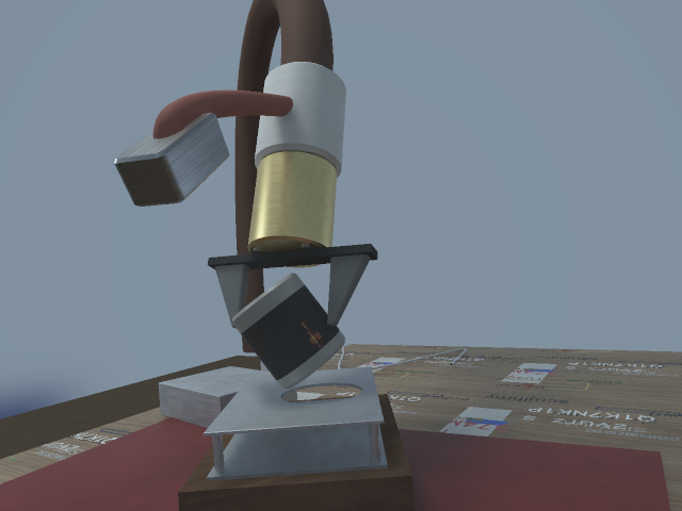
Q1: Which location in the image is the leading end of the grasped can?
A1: [315, 364]
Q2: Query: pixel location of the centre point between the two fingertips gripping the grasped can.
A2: [282, 326]
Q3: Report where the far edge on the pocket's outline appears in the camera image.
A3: [320, 383]
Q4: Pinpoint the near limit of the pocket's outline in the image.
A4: [322, 403]
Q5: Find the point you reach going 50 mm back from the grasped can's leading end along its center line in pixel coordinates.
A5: [267, 301]
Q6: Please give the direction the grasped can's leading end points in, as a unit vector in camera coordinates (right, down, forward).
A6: [0.61, 0.79, -0.01]
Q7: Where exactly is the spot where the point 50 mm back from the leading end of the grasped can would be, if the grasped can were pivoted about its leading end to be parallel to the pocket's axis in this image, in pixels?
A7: [309, 284]
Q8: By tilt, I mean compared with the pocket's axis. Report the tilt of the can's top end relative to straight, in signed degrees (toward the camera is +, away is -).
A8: -2°
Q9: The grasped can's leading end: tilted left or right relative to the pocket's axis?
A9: Right
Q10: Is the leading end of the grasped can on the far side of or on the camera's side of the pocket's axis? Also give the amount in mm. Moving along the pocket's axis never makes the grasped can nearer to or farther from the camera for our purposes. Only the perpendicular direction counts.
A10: Hard to tell from this view: probably between 6.0 mm to the camera's side and 6.0 mm to the far side. I'd look again from closer, or from another side.
